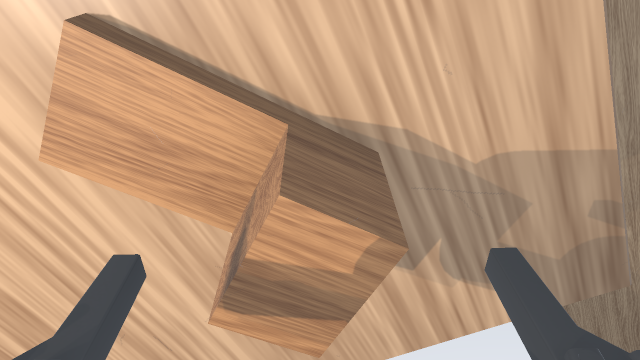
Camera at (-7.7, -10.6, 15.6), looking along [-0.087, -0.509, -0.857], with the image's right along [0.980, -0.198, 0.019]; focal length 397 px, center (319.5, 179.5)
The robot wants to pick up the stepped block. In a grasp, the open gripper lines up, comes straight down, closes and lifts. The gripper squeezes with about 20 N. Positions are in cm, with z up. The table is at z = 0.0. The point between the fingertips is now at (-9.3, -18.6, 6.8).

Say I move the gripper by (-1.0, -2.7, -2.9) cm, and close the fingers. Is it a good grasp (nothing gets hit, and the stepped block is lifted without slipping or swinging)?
Yes

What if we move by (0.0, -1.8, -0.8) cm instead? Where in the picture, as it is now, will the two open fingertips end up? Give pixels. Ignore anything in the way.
(175, 288) and (477, 282)

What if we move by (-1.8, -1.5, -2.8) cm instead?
(141, 250) and (409, 245)

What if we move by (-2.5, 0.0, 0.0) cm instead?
(66, 279) and (404, 272)

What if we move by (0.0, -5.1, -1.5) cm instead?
(212, 333) and (470, 328)

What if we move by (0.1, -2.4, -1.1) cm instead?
(187, 292) and (477, 286)
